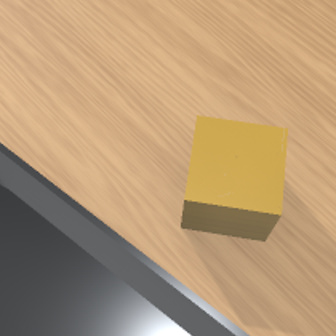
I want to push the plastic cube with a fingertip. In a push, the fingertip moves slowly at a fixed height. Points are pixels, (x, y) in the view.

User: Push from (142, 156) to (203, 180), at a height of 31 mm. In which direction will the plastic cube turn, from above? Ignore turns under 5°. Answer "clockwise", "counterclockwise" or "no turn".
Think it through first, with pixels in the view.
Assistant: In the view, it goes mostly right.
The center of mass is at (231, 180). Projected to the push's height, it's at (235, 169).
The push's line passes below the center of mass.
Pushing right, below the center of mass, turns it counterclockwise.
Answer: counterclockwise
